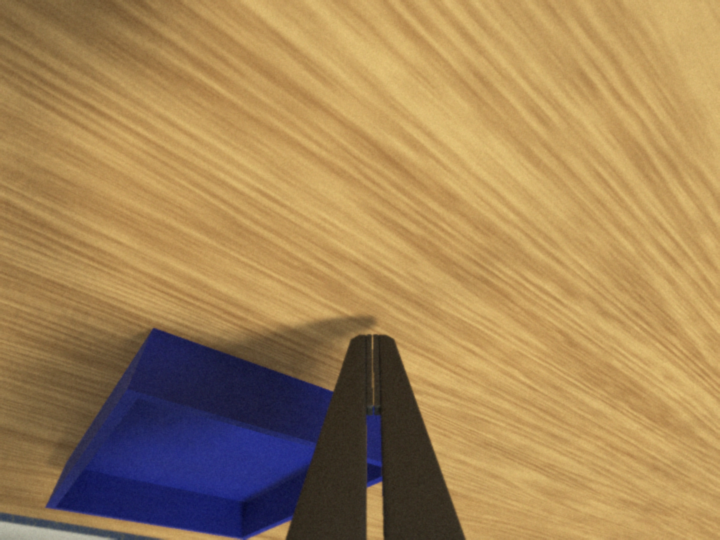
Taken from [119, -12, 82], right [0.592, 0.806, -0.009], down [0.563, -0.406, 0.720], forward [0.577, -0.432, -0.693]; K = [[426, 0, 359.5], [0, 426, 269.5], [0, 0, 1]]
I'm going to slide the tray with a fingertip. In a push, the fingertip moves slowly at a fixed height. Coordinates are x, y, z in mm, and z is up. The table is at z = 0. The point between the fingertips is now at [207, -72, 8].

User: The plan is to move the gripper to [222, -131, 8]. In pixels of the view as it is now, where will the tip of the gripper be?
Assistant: [267, 409]

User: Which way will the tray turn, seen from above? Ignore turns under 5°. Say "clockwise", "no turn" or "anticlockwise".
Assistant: no turn
